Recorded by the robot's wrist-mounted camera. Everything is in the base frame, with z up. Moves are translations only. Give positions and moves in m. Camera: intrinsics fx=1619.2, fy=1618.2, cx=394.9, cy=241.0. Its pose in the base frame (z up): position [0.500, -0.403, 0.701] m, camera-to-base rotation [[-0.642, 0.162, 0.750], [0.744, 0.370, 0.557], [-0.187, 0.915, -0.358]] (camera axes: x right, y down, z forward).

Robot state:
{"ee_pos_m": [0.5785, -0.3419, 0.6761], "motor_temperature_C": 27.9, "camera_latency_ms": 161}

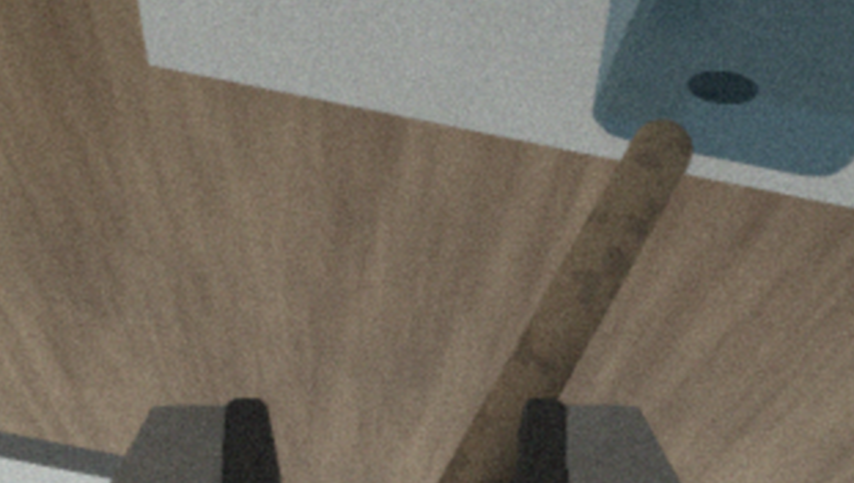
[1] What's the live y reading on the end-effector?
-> -0.3419

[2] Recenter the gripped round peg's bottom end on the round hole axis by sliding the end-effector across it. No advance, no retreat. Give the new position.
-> [0.5775, -0.3391, 0.6761]
